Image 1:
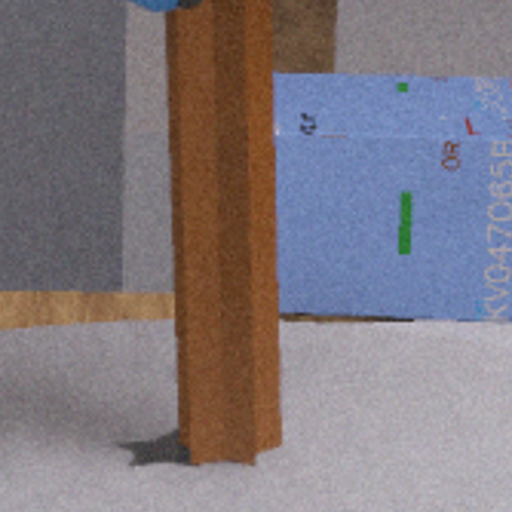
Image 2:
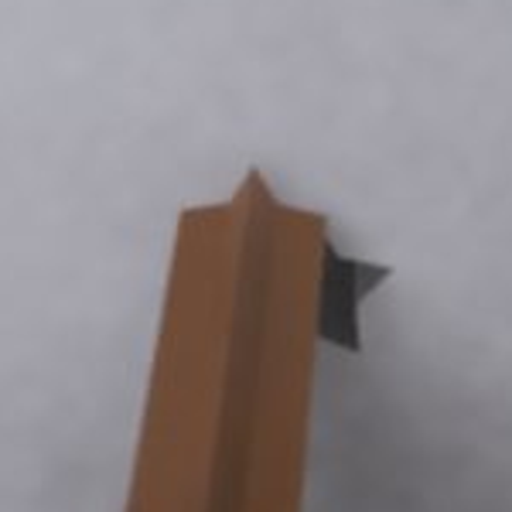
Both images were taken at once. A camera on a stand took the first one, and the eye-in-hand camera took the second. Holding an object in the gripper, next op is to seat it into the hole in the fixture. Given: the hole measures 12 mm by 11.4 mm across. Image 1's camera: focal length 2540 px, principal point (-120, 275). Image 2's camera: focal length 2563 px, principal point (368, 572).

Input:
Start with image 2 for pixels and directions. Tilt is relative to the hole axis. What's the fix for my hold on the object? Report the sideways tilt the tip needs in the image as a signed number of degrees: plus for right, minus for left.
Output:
-2°

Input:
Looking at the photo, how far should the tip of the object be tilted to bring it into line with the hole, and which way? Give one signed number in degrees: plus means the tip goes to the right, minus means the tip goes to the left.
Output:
-2°

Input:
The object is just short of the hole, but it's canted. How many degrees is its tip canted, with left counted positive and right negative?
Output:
-2°

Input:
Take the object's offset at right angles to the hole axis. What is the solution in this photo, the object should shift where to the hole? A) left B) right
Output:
B

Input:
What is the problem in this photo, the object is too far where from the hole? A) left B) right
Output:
A

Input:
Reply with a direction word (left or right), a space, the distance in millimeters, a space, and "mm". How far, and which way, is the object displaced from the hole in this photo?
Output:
left 4.1 mm

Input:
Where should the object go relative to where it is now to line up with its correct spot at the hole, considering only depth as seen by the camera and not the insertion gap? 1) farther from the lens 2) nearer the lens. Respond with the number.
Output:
1

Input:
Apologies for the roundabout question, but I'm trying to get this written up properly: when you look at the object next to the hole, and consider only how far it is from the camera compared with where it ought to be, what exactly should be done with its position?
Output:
Move it farther from the camera

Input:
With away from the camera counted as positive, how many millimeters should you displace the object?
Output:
4.7 mm
